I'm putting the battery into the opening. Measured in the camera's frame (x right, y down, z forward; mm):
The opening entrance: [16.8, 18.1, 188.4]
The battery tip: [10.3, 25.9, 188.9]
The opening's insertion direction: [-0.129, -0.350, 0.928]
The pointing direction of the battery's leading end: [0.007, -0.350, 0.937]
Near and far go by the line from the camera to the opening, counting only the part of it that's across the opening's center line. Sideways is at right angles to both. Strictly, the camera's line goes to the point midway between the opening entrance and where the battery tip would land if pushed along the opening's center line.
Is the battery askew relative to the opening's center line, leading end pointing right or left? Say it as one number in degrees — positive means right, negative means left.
+7
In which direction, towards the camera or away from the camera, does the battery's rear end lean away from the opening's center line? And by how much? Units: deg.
towards, 3 deg
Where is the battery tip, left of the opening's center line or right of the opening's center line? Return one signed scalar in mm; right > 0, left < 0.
-9.1
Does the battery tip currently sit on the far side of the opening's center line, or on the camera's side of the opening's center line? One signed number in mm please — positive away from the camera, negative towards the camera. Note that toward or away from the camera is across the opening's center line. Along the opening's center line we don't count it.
+4.4
